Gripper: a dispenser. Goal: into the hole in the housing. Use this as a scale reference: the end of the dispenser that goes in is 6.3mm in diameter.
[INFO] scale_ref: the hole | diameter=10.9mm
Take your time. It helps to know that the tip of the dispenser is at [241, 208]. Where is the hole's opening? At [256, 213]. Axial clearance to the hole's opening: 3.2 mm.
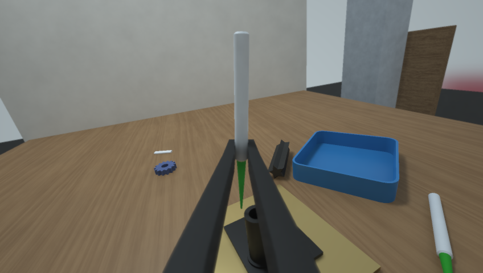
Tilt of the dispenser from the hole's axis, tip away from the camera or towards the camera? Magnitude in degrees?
1.6° towards
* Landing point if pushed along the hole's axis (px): [241, 211]
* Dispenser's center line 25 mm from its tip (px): [241, 177]
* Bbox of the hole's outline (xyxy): [248, 207, 264, 219]
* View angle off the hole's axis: 47.1°
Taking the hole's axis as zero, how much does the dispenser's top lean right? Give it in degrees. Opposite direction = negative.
6.7
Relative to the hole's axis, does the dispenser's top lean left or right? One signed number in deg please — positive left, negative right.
-6.7
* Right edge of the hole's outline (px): [264, 212]
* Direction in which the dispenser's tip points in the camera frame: [0.00, 0.94, 0.33]
